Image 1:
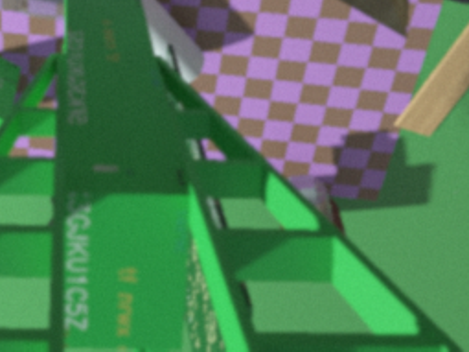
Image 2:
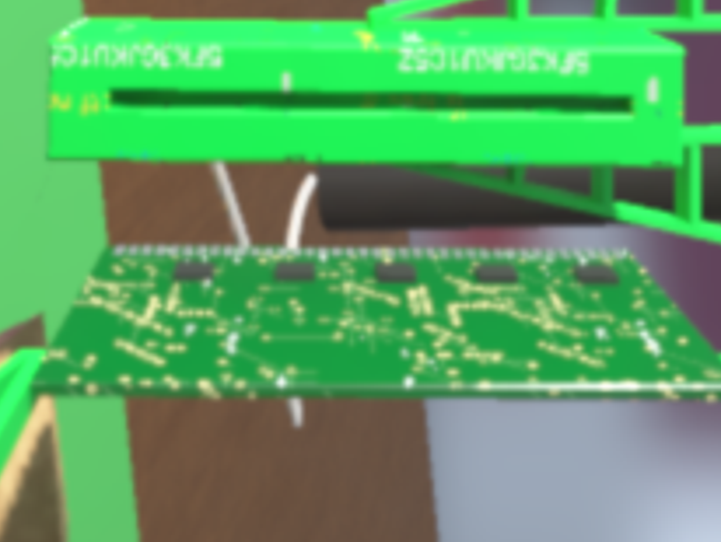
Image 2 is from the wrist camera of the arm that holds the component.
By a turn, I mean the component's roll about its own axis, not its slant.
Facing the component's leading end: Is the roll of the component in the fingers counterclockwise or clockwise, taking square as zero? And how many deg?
0°
